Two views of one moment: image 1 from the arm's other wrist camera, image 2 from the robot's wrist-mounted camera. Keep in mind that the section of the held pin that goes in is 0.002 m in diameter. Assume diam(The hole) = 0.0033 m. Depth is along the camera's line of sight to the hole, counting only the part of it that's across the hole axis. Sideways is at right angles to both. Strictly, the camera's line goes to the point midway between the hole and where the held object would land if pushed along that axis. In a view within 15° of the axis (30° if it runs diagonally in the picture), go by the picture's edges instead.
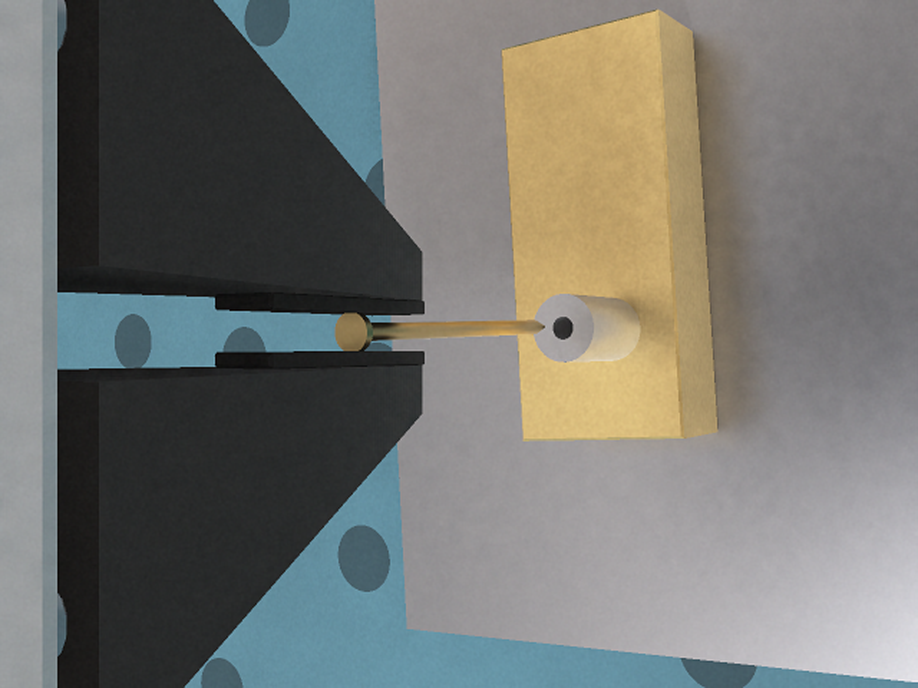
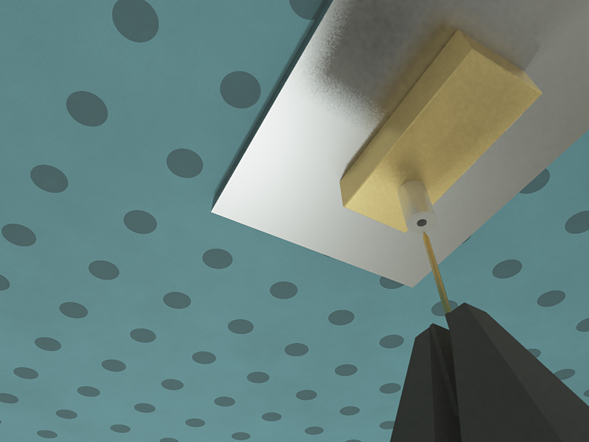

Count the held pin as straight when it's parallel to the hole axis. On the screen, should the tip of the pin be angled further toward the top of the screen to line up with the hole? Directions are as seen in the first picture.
No
